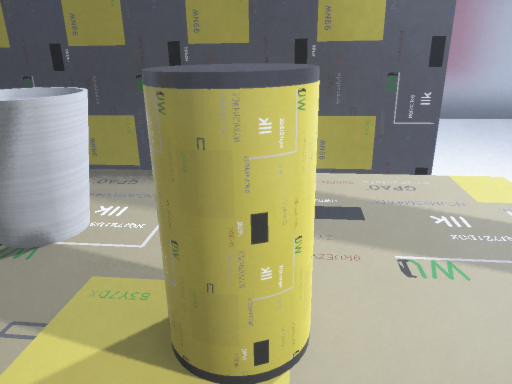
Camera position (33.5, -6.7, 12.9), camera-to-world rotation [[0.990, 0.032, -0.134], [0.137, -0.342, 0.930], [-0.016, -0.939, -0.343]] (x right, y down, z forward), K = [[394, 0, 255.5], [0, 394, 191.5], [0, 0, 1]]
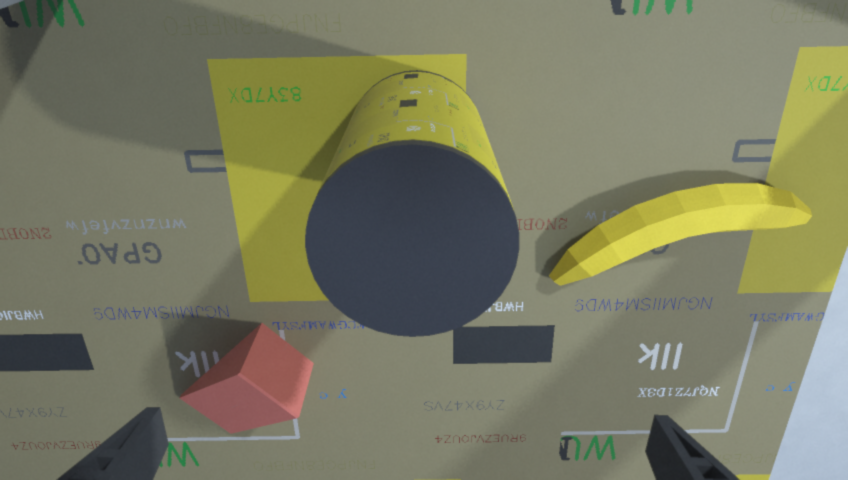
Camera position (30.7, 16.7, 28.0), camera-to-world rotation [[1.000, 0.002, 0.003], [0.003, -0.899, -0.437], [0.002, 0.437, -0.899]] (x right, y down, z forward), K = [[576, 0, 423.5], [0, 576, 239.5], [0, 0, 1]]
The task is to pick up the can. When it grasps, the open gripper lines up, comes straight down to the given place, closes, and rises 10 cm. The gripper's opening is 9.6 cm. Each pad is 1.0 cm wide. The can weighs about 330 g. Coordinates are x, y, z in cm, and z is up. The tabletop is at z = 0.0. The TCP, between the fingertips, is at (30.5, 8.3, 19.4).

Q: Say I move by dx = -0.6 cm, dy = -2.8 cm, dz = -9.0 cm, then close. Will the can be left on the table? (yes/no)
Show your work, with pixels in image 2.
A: Open fingertips: (263, 301) and (530, 305)
Their height above the table: 10.4 cm
Way in: clear.
The fingers overlap it by 1.8 cm from their tips.
They meet a corner or a slope.
That's too steep for friction to hold.
Answer: yes

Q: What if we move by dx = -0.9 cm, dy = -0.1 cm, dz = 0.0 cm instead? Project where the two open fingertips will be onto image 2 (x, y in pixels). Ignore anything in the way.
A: (121, 431) and (604, 438)

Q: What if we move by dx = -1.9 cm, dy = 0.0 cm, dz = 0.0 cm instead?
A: (69, 426) and (555, 433)

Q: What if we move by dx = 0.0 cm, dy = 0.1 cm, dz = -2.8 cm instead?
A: (210, 340) and (609, 347)
